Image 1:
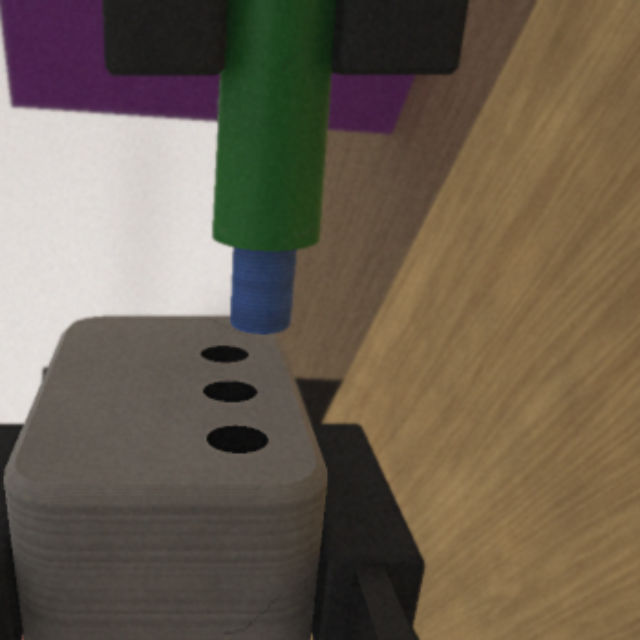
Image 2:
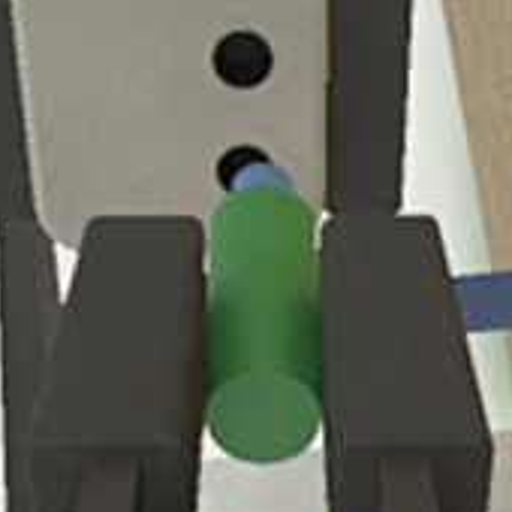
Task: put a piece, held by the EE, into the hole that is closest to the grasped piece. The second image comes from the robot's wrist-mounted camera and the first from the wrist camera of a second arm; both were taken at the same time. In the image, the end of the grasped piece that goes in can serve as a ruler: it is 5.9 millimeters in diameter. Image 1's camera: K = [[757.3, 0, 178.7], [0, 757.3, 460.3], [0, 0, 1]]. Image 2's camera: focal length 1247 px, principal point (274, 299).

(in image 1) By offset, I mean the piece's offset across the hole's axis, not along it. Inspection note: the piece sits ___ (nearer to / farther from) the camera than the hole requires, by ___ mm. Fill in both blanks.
Farther from, 3 mm
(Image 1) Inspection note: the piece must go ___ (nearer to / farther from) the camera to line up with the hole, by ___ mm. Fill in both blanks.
Nearer to, 3 mm
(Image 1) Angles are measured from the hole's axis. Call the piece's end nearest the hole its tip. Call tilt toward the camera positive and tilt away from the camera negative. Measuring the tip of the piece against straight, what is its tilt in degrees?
-2°
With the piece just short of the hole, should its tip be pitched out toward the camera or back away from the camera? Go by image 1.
Out toward the camera
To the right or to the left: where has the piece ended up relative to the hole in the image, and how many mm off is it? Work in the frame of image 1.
To the right, 2 mm
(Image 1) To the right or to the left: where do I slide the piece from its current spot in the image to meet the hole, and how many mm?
To the left, 2 mm
